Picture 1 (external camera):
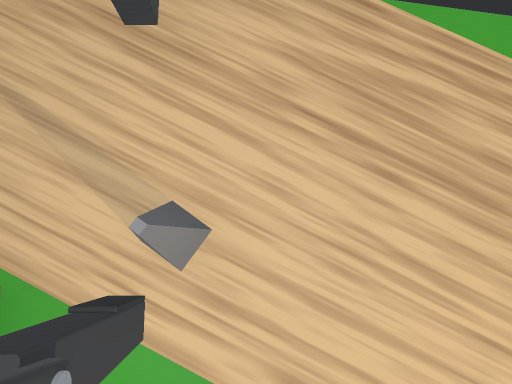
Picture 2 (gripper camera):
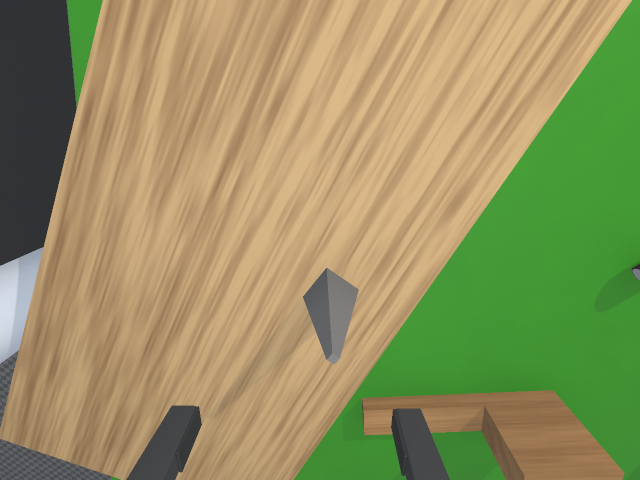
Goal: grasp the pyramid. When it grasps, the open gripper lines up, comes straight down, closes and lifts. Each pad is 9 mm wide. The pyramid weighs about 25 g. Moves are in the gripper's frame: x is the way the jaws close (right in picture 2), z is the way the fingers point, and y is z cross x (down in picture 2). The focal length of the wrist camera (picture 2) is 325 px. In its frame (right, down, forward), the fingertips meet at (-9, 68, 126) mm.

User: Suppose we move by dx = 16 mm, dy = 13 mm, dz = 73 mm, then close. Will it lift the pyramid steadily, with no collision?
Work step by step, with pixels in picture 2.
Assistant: Open fingertips: (272, 331) and (392, 332)
Their height above the table: 50 mm
Way in: clear.
The fingers overlap it by 24 mm from their tips.
Width at the pads: 18 mm
Once gripped, the pads press on it about 15° from head-on.
Weight: about 25 g
Center of mass: (331, 308), 1 mm horizontally from the middle of where it's gripped
The pads can hold that.
Answer: Yes.
